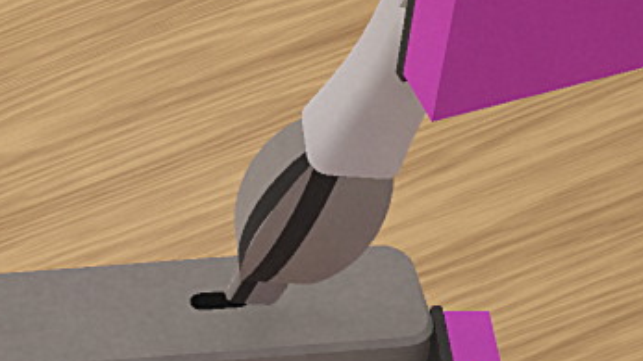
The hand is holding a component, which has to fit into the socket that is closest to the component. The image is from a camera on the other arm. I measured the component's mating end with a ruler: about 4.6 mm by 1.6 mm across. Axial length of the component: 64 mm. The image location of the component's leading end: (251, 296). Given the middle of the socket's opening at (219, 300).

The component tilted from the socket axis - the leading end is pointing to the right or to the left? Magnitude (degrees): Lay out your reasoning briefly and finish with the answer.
Leading end at (251, 296)
20 mm back along its center line: (333, 168)
If it were straight, that would be at (264, 103)
The difference has a component of 71.3 px to the right
At about 13.69 px/mm, that's 71.3 / 13.69 = 5.2 mm
Its back end leans asin(5.2 / 20) = 15° that way, so its leading end points to the left
So: 15° left

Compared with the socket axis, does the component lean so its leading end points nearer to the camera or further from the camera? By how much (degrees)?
16° further

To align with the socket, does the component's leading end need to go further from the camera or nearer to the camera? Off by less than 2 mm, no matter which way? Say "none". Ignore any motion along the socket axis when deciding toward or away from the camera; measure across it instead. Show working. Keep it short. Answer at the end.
Leading end at (251, 296), socket at (219, 300)
Gap along the axis ≈ 2.0 mm
Pushed straight in, it lands at (250, 313)
Its miss has a component of 11.0 px nearer to the camera
Scale that way ≈ 8.31 px/mm
Offset = 11.0 / 8.31 = 1.3 mm
So: none

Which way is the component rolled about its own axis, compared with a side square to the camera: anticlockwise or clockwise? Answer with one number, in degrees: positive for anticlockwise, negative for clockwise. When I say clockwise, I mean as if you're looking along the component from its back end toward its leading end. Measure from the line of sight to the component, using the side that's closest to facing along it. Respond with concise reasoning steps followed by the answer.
Across its leading end, its midline runs from (225, 294) to (277, 297)
Square to the camera, that would run from (228, 281) to (274, 310)
So it's rolled about 34° anticlockwise
So: 34

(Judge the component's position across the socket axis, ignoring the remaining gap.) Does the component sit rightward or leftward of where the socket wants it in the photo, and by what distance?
Rightward, 2.6 mm

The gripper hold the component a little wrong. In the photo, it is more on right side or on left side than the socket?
Right side
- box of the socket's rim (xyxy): [189, 290, 249, 310]
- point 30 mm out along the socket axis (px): (234, 1)
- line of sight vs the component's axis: 33°
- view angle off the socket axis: 46°
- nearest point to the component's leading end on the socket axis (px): (220, 283)
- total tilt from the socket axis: 22°
